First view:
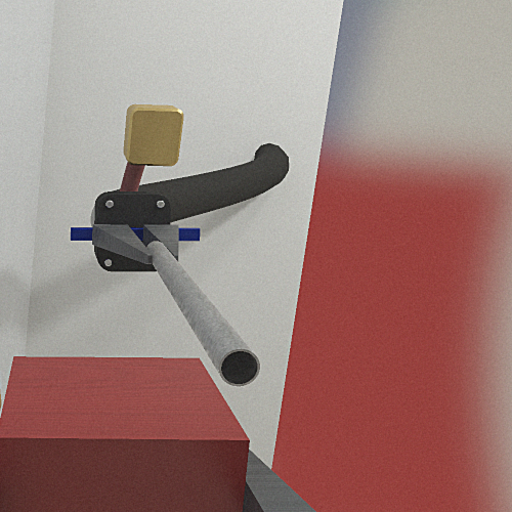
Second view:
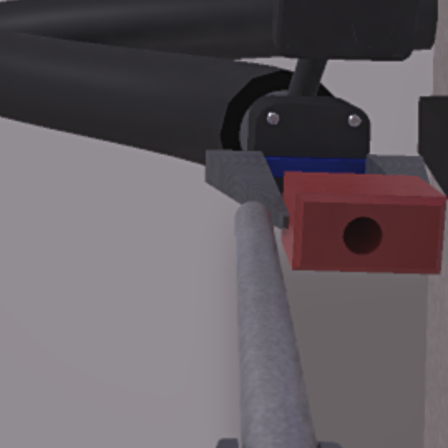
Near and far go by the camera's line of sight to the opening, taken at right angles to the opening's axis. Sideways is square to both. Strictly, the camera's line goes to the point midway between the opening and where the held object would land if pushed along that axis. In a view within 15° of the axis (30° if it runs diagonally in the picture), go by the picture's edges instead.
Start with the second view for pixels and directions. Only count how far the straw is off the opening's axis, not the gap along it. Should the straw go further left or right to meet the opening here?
right
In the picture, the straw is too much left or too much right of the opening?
Too much left
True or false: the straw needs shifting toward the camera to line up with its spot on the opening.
False
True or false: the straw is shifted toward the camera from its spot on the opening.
True
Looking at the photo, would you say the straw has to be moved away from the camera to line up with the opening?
Yes
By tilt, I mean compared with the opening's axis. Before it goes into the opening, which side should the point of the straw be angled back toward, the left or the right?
It should be angled back toward the left.
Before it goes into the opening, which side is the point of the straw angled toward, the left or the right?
It's angled toward the right.
